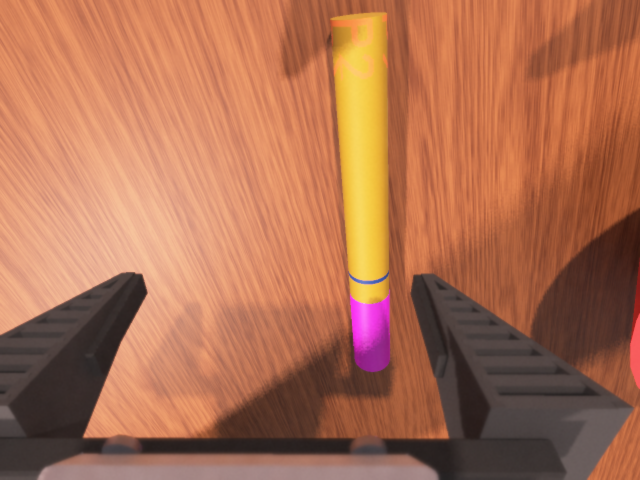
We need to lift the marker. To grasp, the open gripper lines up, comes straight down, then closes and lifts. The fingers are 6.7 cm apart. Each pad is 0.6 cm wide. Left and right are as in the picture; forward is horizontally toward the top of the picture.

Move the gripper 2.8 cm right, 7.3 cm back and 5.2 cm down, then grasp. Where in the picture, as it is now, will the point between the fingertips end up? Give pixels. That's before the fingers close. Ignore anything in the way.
(359, 338)

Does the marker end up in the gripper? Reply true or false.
true

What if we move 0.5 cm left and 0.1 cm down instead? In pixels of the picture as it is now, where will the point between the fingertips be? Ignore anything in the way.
(260, 280)
